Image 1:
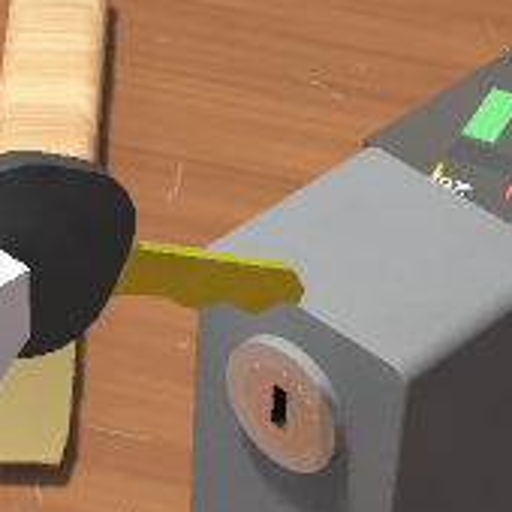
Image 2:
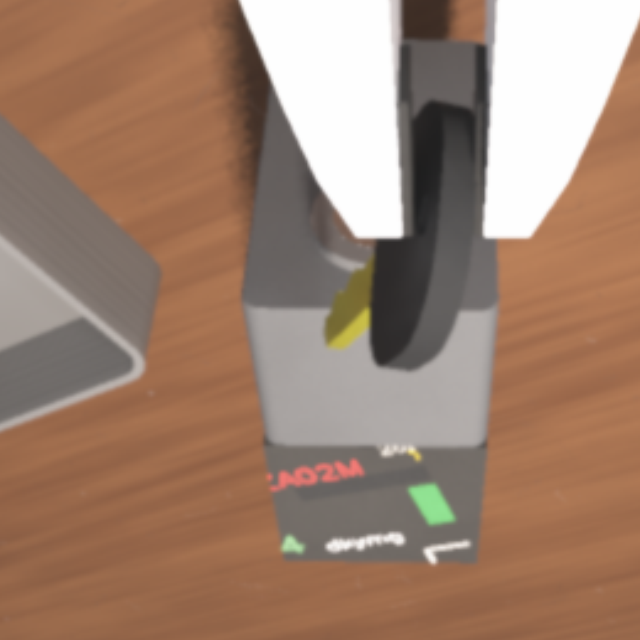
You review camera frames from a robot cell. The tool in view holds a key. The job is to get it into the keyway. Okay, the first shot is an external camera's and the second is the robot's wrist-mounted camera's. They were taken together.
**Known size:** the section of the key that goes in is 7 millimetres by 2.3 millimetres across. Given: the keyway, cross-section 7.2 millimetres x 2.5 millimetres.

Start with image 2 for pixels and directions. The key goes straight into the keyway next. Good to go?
No. Tilt the key's back end 14° left and 29° to the far side, pivoting on its leading end. Shift the key 7.1 mm right and 24.7 mm to the far side. Then slide it straight in.
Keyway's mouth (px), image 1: x=279, y=407
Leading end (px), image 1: x=297, y=292
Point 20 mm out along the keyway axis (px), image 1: x=173, y=480
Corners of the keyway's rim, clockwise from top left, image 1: x=273, y=383, x=287, y=392, x=285, y=432, x=271, y=423
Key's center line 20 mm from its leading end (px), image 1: x=170, y=275
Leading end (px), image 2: x=332, y=327
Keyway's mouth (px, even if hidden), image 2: x=377, y=216
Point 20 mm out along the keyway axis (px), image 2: x=373, y=107
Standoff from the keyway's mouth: 4.0 mm
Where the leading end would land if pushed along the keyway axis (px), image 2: x=334, y=346
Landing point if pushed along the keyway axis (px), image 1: x=318, y=278
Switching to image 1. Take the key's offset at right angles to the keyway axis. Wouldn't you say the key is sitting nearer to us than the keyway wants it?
Yes
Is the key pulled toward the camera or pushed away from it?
pulled
